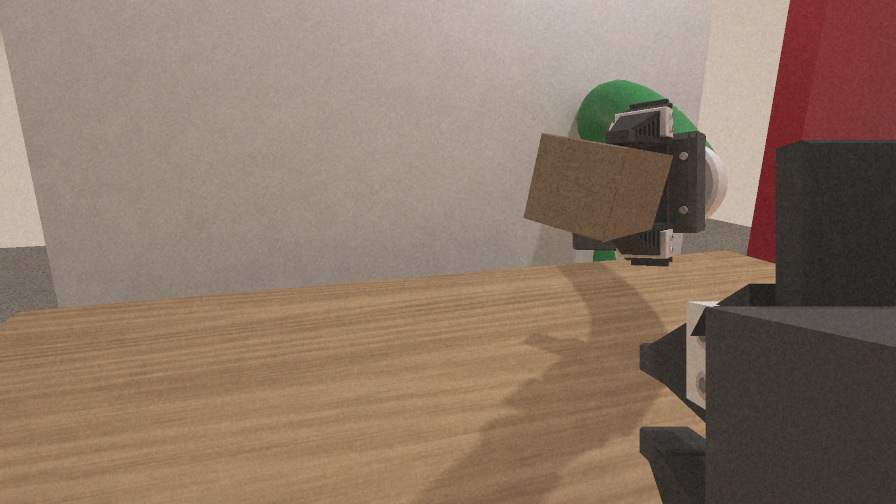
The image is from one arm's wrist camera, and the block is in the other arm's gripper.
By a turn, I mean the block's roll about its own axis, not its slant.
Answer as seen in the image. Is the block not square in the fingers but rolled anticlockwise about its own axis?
No
